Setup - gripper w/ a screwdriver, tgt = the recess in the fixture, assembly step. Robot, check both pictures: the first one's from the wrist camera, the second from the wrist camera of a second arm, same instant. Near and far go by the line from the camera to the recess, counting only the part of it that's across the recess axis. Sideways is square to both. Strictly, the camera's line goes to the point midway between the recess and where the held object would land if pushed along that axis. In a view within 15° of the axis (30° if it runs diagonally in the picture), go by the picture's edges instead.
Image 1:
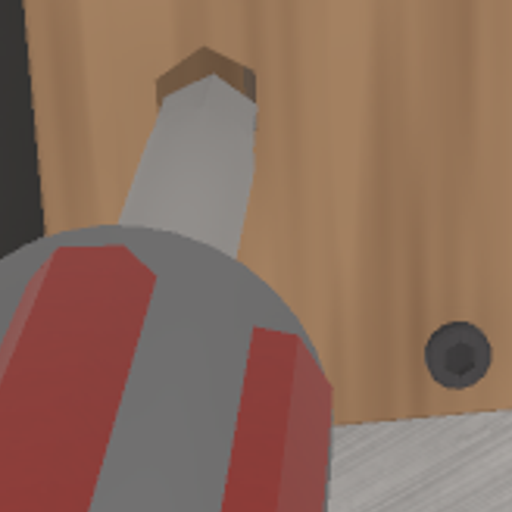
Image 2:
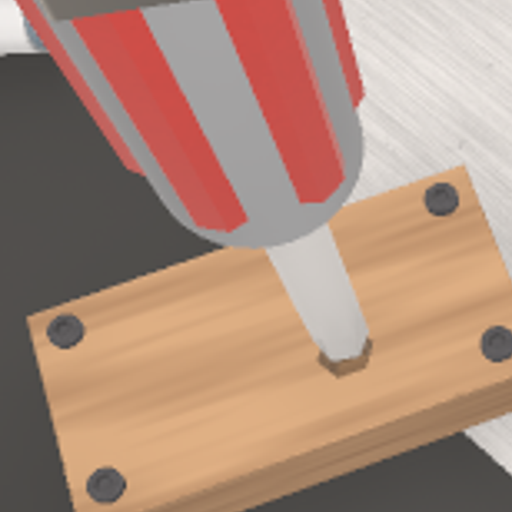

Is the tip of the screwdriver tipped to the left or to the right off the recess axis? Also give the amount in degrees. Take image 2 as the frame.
Left, 1°
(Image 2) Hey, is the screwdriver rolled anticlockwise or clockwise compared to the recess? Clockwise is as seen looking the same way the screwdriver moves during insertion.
Clockwise
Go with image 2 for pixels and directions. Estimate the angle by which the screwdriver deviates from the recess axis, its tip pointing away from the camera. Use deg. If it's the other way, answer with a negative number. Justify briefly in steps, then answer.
Tip at x=342, y=337
50 mm back along its center line: x=275, y=190
If it were straight, that would be at x=240, y=134
The difference has a component of 61.6 px nearer to the camera
At about 7.26 px/mm, that's 61.6 / 7.26 = 8.5 mm
Its back end leans asin(8.5 / 50) = 10° that way, so its tip points further from the camera
So: 10
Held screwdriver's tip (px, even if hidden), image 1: x=209, y=126
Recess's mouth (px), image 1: x=206, y=105
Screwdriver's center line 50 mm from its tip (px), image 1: x=142, y=363
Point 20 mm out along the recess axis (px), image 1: x=231, y=167
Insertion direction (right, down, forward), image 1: [-0.05, -0.48, 0.87]
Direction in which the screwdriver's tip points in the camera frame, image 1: [0.11, -0.52, 0.85]
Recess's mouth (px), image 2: x=345, y=351
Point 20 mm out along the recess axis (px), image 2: x=311, y=285
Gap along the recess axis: 4.5 mm
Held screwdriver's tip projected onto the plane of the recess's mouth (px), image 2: x=349, y=351
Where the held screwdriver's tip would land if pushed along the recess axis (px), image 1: x=204, y=112
